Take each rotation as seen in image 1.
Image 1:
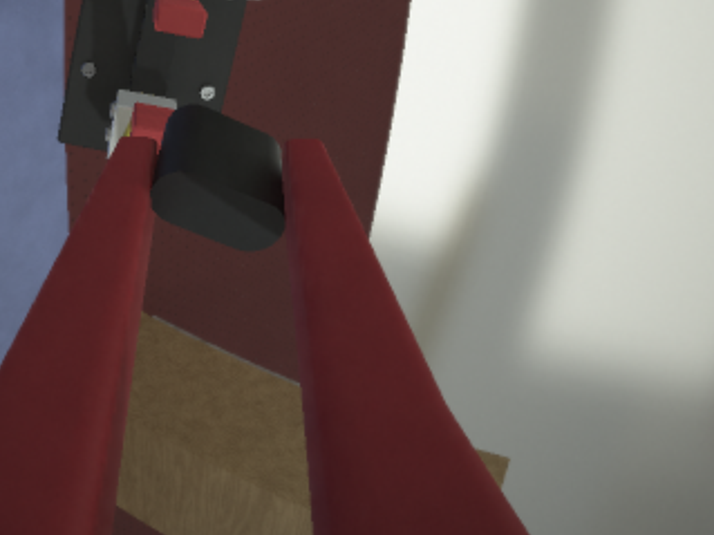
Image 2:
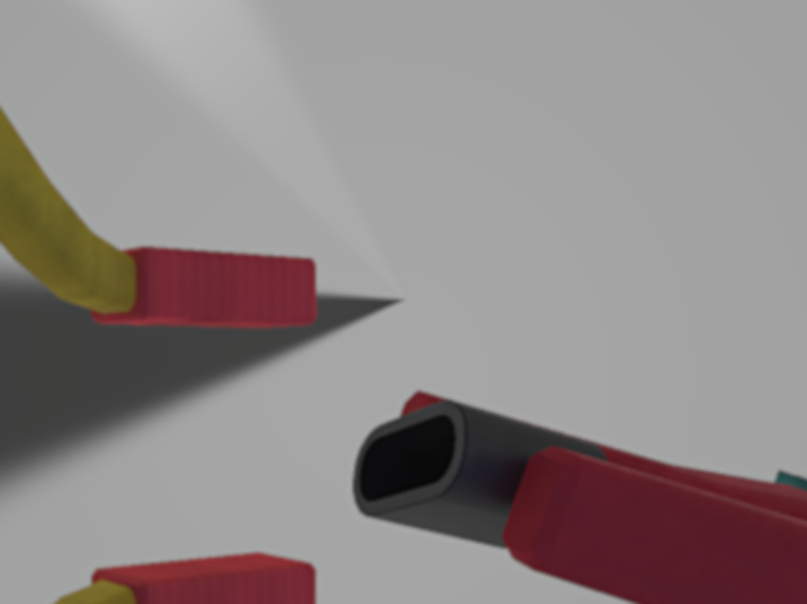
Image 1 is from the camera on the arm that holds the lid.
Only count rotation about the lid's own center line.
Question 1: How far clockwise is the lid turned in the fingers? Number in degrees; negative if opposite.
26
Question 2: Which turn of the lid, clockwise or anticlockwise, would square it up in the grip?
Anticlockwise
